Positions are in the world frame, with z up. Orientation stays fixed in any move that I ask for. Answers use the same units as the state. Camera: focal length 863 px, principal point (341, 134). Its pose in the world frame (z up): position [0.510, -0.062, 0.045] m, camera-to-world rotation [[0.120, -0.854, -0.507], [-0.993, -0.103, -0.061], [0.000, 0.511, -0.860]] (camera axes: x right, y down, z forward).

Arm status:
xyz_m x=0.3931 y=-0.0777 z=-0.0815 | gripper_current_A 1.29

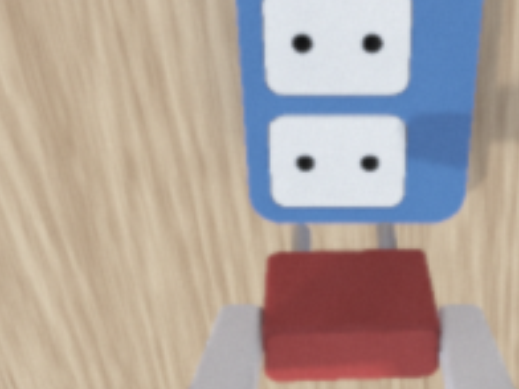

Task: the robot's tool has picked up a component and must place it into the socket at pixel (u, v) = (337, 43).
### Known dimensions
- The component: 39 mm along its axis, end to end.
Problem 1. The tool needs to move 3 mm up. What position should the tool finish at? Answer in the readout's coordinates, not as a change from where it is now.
x=0.3931 y=-0.0777 z=-0.0785
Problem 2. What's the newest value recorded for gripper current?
1.29 A
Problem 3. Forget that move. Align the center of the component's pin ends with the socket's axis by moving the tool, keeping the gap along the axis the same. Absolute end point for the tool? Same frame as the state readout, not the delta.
x=0.4125 y=-0.0738 z=-0.0815
